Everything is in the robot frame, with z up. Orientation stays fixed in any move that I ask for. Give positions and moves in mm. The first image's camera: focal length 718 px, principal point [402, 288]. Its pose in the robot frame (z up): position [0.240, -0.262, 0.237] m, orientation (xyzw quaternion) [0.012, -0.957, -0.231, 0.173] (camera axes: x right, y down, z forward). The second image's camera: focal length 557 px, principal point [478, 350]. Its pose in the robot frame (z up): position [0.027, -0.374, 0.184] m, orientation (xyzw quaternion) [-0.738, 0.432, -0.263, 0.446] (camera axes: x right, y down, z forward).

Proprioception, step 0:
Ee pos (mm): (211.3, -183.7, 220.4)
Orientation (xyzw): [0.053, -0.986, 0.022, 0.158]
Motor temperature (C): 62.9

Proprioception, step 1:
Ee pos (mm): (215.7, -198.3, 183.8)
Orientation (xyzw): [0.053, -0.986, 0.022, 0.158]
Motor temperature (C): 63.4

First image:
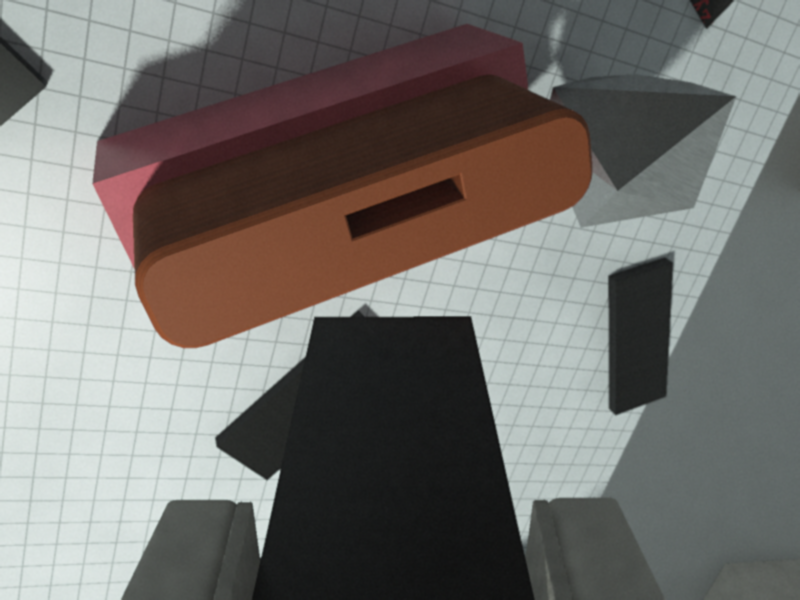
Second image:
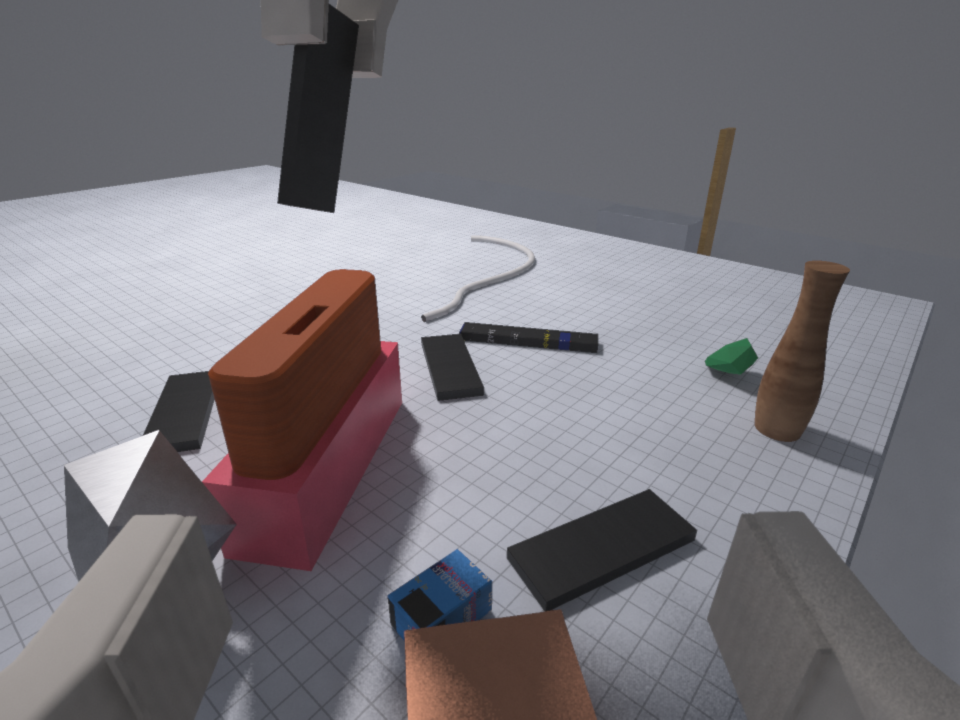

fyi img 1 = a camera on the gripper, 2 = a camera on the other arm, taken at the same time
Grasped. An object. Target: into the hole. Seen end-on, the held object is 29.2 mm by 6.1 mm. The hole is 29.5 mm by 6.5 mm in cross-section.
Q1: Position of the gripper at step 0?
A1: (211.3, -183.7, 220.4)
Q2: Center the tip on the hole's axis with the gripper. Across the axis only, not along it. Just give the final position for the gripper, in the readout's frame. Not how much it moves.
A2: (198.9, -206.7, 183.8)
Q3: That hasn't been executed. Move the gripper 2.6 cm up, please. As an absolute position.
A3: (215.7, -198.3, 209.8)
